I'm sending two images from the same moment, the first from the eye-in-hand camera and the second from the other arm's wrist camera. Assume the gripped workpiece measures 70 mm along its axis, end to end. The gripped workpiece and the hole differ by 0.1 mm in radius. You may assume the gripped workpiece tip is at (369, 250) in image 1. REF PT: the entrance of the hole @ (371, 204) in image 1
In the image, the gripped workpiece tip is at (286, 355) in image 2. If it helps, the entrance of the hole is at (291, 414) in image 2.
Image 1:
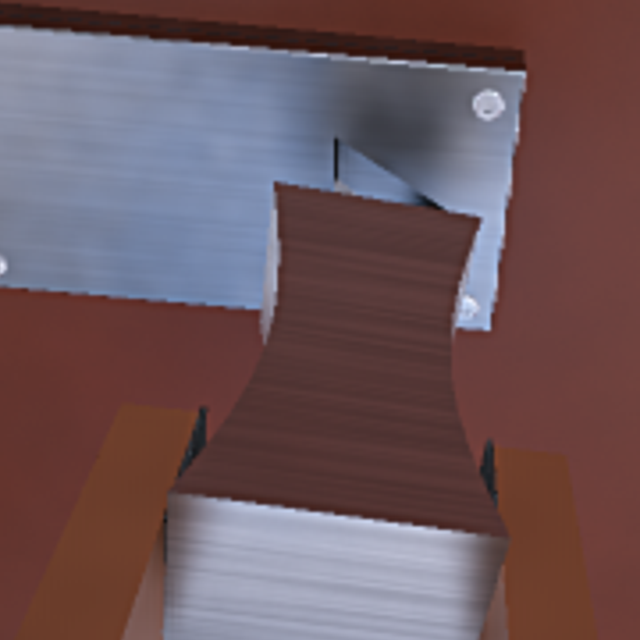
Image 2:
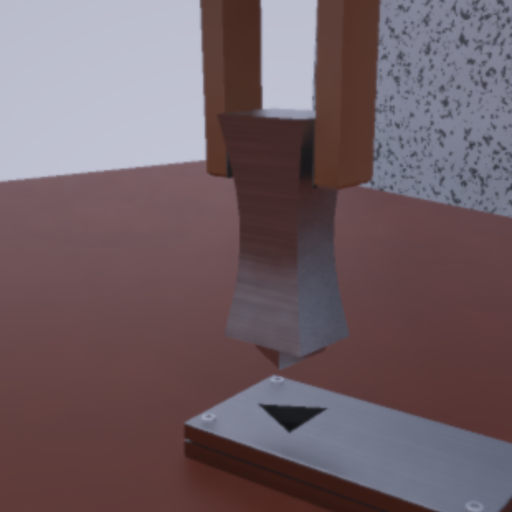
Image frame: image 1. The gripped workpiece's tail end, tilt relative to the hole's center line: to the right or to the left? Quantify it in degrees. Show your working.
Leading end at (369, 250)
50 mm back along its center line: (343, 464)
If it were straight, that would be at (324, 463)
The difference has a component of 18.5 px to the right
At about 8.97 px/mm, that's 18.5 / 8.97 = 2.1 mm
Its tail end leans asin(2.1 / 50) = 2° that way, so its leading end points to the left
So: 2 deg right
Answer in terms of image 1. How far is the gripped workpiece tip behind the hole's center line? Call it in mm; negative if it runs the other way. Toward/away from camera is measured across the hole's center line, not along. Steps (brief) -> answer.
Image 1: leading end at (369, 250), hole at (371, 204)
Image 2: leading end at (286, 355), hole at (291, 414)
Let g be the gap along the axis, d the offset away from image 1's camera, and s the offset to the right in image 1
s ≈ 1.3 mm
In image 1 it looks 7.0 mm out along the axis: 0.44 g + 0.9 d - 0.01 s = 7.0
In image 2 it looks 18.1 mm out along the axis: 0.91 g + 0.32 d + 0.28 s = 18.1
Solving: g = 20.2 mm, d = -2.1 mm
So: -2.1
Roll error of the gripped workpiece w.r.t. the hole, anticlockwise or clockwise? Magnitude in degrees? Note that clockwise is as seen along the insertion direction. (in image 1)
6 deg clockwise
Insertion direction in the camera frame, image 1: [0.05, -0.57, 0.82]
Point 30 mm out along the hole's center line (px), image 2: (295, 325)
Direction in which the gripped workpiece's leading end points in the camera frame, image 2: [0.01, 0.91, 0.42]
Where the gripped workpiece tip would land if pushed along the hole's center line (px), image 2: (284, 415)
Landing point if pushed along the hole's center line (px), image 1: (381, 195)
